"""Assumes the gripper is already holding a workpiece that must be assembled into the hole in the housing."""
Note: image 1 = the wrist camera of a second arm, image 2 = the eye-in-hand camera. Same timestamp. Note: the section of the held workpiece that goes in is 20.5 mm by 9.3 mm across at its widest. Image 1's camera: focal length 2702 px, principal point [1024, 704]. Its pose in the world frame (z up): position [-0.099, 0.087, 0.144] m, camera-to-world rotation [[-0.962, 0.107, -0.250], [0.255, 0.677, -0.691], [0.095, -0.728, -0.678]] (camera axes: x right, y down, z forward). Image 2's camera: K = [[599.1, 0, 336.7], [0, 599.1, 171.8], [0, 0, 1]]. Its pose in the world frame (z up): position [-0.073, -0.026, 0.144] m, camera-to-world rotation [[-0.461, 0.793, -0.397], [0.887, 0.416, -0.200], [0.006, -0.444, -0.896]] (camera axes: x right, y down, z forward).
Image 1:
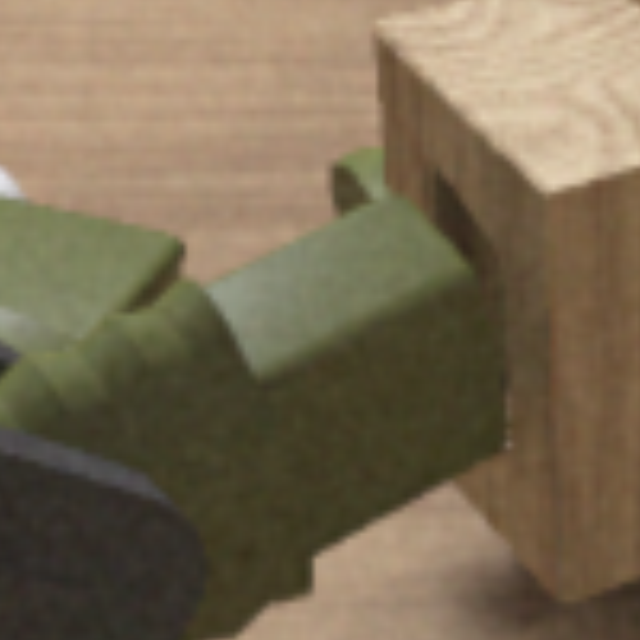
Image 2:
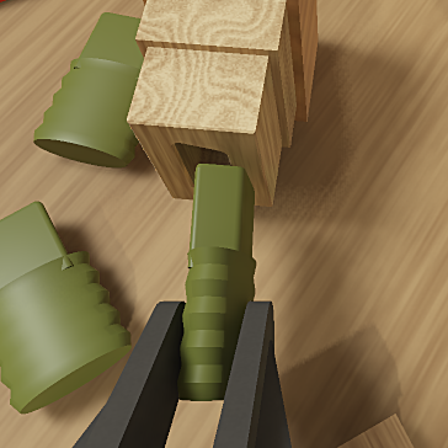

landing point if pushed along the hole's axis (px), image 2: [231, 163]
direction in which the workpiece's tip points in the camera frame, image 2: [0.00, -0.95, 0.32]
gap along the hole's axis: 3.6 mm
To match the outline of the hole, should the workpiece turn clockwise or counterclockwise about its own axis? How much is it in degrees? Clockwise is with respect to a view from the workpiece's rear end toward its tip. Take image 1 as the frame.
0°
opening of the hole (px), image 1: [468, 323]
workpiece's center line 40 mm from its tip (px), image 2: [215, 384]
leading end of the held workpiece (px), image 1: [459, 332]
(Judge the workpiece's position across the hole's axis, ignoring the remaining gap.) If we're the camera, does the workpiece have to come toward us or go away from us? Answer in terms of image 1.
away from us
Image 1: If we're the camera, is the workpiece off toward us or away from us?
toward us
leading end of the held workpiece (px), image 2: [228, 179]
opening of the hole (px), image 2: [208, 170]
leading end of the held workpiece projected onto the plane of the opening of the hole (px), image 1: [505, 318]
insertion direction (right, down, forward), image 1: [0.79, -0.36, 0.49]
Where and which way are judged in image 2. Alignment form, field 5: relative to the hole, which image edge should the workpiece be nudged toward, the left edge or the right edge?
Left edge
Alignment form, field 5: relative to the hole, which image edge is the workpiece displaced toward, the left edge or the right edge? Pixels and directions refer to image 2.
Right edge
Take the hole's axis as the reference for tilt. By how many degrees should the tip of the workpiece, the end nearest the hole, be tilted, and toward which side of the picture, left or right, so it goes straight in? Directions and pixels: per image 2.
7° to the right
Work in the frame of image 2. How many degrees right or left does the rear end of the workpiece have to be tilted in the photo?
7° left.
